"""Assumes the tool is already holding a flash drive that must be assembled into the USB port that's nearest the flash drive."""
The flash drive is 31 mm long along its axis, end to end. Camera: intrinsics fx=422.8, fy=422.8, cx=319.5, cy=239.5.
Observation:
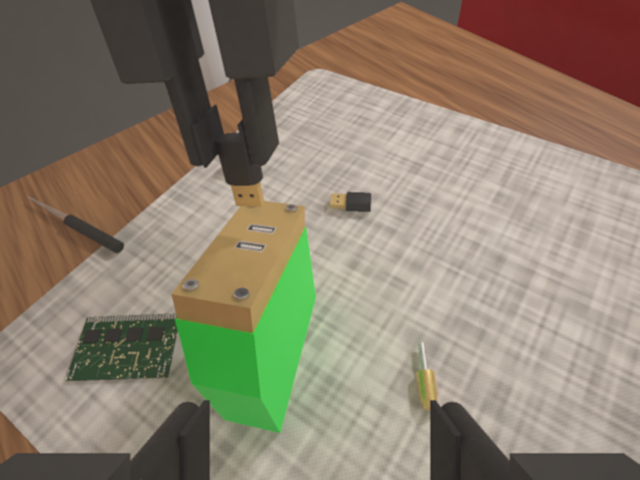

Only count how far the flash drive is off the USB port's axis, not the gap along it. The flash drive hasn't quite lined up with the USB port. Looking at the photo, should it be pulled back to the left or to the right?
It should be pulled back to the right.
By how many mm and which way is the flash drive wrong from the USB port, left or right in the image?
4.1 mm left
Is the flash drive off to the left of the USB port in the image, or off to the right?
It's off to the left.
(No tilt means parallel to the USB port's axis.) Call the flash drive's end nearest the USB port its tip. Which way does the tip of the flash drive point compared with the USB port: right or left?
Right
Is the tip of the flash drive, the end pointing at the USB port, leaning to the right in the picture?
Yes
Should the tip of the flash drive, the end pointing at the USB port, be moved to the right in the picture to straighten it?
No
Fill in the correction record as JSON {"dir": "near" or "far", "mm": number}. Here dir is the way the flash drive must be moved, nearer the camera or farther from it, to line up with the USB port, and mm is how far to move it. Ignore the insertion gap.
{"dir": "far", "mm": 2.8}
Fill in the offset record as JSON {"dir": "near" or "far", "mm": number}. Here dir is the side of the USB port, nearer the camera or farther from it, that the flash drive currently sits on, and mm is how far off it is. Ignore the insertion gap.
{"dir": "near", "mm": 2.8}
